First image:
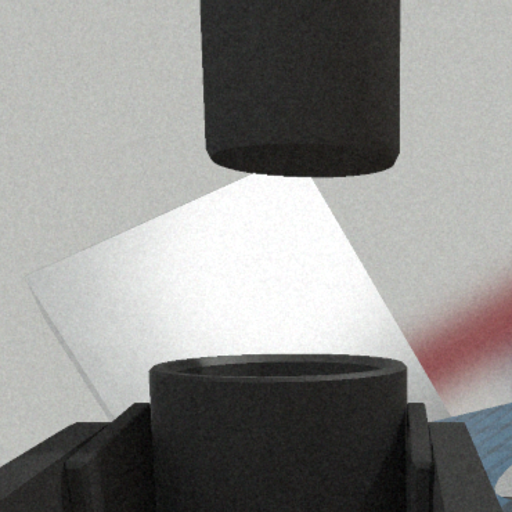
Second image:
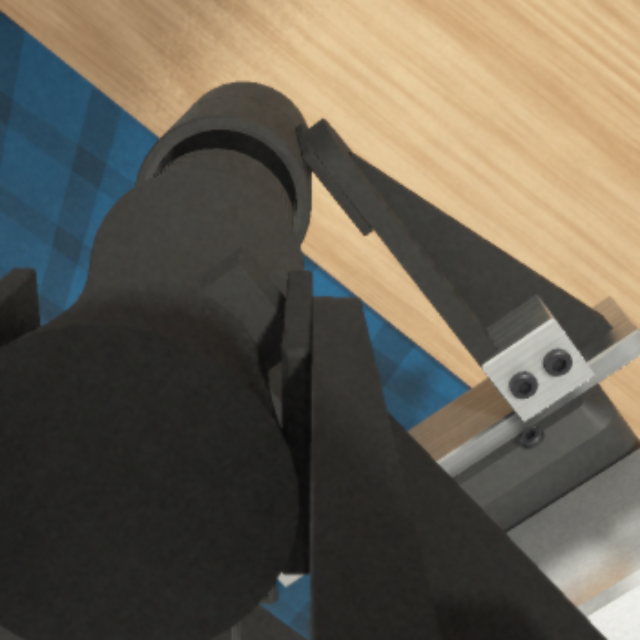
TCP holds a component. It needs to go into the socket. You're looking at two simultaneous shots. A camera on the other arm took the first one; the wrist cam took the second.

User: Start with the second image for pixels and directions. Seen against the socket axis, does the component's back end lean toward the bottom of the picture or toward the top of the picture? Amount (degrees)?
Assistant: 0 degrees
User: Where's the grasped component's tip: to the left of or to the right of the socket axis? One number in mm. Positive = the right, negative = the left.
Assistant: 1.7
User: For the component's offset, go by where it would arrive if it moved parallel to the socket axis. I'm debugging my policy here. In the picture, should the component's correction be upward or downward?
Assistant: Downward
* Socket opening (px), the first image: (281,363)
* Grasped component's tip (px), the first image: (304,162)
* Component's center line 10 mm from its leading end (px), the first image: (302,73)
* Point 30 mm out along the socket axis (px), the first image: (274,105)
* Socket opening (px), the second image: (222,205)
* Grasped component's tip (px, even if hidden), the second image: (218,223)
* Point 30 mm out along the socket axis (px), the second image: (202,253)
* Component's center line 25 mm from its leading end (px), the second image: (198,274)
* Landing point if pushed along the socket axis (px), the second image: (232,188)
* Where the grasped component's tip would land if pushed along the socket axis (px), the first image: (308,362)
